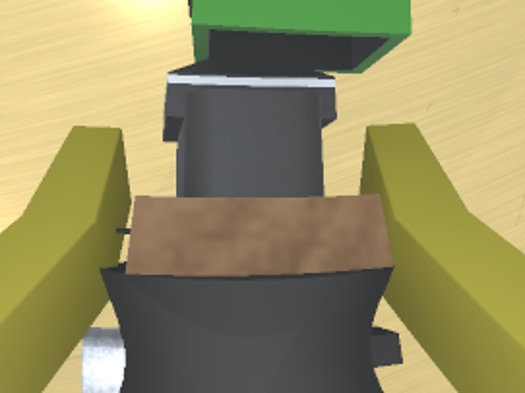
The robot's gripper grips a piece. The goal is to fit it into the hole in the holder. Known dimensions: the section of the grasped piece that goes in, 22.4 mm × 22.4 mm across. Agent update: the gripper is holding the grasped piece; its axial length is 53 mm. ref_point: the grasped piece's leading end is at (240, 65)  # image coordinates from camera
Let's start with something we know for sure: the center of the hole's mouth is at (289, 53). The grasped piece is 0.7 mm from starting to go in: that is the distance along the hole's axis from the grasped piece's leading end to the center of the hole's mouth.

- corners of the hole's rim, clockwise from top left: (208, 29), (391, 37), (351, 71), (208, 64)
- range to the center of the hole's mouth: 8.9 cm
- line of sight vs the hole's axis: 78 degrees
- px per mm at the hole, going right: 7.1
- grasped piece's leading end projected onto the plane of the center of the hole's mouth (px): (241, 61)

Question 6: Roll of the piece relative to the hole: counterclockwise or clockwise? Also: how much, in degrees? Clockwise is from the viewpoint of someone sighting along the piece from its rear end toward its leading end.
clockwise, 5 degrees

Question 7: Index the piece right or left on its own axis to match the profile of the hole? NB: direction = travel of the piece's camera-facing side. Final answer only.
left

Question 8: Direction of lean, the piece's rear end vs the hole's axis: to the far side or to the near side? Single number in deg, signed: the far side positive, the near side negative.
-4

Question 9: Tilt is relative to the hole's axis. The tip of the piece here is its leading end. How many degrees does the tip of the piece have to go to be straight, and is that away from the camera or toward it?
4°, toward the camera

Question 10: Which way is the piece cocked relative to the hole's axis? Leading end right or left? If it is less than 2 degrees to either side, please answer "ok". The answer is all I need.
left

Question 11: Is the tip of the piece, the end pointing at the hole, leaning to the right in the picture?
No

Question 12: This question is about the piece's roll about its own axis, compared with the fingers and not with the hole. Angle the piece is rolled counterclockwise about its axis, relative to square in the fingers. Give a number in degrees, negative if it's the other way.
-8

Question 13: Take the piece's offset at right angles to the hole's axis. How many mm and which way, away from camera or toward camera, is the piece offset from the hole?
7 mm away from the camera.

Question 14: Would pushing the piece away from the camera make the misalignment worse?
Yes
